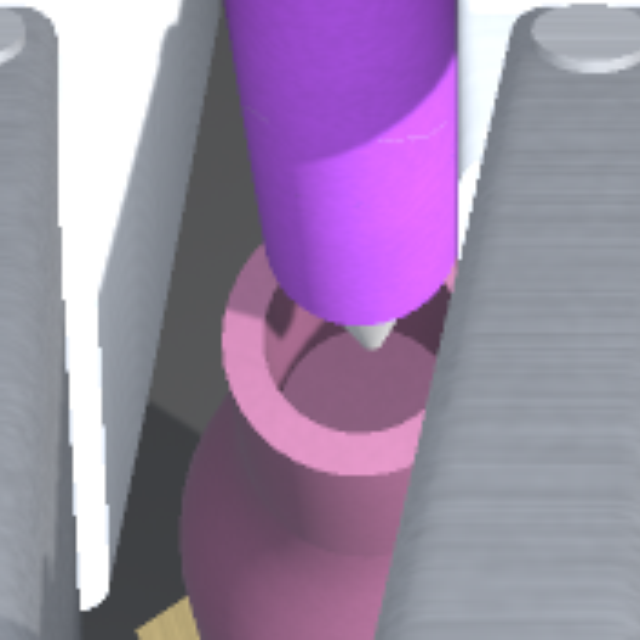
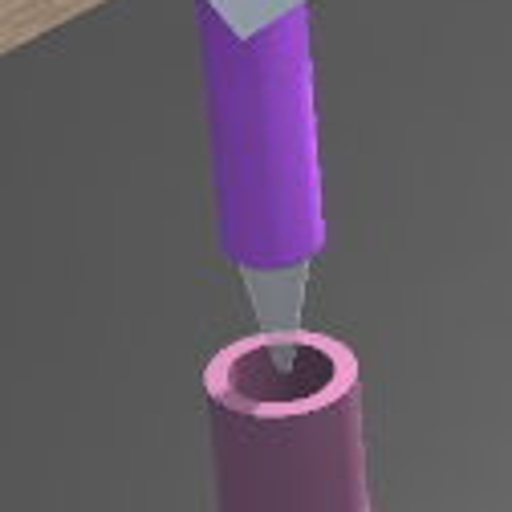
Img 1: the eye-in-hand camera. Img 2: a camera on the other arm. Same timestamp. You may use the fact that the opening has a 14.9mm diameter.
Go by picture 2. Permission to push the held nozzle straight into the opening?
Yes. It's lined up and straight, so guide it straight in.
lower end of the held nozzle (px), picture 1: (371, 335)
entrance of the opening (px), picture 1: (361, 333)
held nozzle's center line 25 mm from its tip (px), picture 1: (359, 202)
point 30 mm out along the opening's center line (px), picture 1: (348, 171)
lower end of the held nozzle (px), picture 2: (283, 368)
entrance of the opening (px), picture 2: (281, 372)
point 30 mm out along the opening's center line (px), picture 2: (264, 182)
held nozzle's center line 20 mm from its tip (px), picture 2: (272, 244)
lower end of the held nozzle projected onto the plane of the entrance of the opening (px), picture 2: (283, 369)
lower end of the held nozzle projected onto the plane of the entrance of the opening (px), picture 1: (371, 336)
